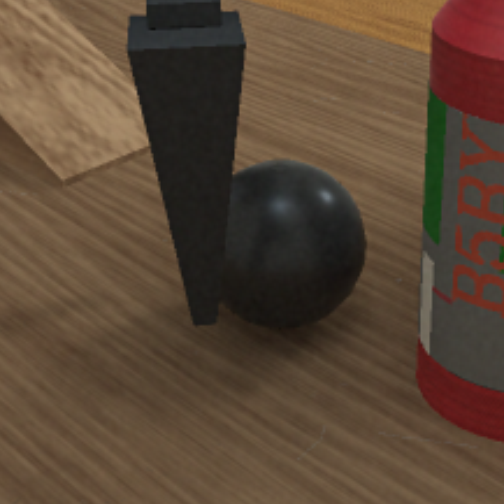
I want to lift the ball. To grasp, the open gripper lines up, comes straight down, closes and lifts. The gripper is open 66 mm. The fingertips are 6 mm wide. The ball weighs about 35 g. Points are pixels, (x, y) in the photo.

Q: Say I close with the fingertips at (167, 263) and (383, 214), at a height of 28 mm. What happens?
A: It's held firmly, and lifts cleanly.
